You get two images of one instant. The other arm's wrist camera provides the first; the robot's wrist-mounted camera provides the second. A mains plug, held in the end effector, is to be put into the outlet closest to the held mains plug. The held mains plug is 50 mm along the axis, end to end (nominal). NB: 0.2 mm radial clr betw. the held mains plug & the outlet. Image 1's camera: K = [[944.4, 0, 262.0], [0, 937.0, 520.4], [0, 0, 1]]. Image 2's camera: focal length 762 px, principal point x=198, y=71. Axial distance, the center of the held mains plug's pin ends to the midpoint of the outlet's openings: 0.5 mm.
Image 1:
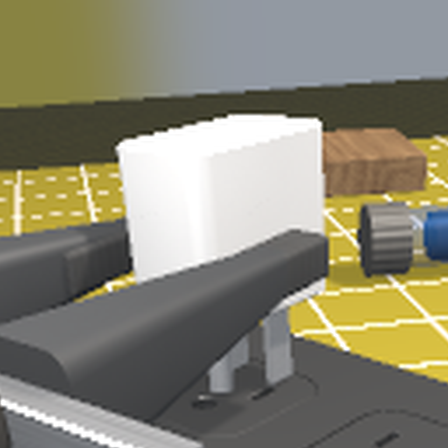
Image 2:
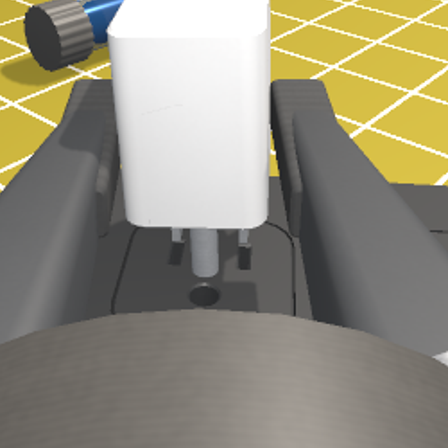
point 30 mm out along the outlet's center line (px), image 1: x=215, y=252
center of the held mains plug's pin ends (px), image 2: x=208, y=250
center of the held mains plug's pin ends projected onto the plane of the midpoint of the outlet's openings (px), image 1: x=241, y=383
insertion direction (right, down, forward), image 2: [0.00, 0.91, 0.42]
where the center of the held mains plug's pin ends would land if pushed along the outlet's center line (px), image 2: x=208, y=252
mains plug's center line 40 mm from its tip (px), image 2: x=198, y=52
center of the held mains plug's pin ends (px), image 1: x=241, y=381
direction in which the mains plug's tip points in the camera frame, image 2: [0.05, 0.91, 0.41]
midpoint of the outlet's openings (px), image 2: x=207, y=272
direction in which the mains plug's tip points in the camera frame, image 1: [0.06, 0.85, 0.53]
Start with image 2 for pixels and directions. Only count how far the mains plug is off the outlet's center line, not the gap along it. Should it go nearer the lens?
Yes
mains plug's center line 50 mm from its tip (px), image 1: x=221, y=133
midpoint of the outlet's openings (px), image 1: x=224, y=392
